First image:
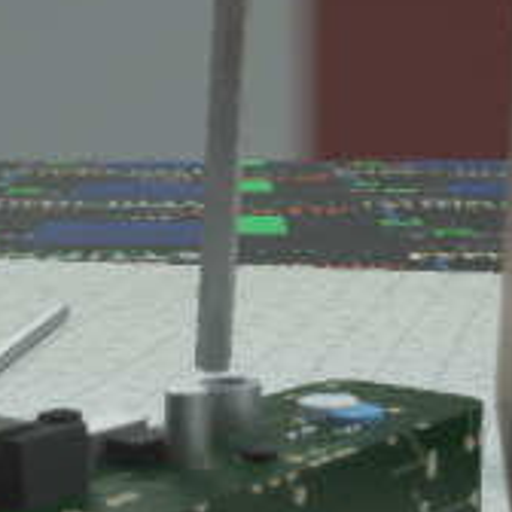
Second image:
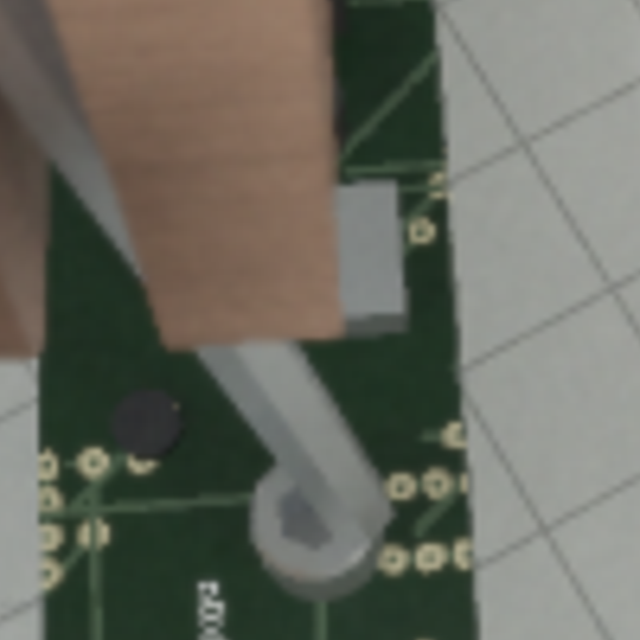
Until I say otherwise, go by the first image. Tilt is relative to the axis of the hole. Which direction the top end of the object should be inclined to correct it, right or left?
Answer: It should be inclined to the left.

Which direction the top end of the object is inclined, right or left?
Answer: It is inclined to the right.

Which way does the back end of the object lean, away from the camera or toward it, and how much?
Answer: Toward the camera, 3 degrees.

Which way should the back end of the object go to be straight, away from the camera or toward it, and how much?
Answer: Away from the camera, 3 degrees.

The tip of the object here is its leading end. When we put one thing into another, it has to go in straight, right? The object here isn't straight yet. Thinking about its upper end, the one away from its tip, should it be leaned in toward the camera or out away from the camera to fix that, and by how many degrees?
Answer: Out away from the camera, 3 degrees.

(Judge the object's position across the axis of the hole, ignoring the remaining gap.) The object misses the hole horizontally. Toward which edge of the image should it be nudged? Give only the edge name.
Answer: right

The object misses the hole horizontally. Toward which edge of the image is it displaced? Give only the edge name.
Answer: left

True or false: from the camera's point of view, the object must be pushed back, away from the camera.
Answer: False

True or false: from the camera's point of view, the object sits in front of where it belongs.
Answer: False

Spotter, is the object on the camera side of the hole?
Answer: No
